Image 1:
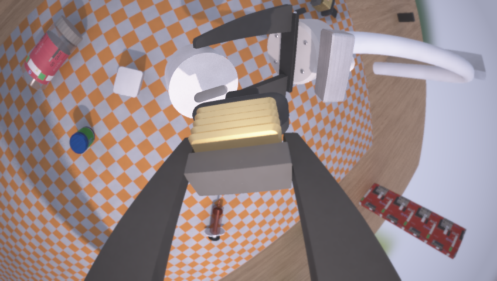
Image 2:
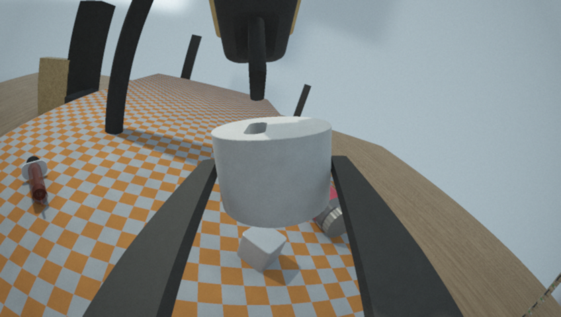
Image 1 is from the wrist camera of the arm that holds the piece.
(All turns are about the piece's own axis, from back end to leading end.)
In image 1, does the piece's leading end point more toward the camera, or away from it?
away

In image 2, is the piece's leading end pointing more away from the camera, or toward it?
toward

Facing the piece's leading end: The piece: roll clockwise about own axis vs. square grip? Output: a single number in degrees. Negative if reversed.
7
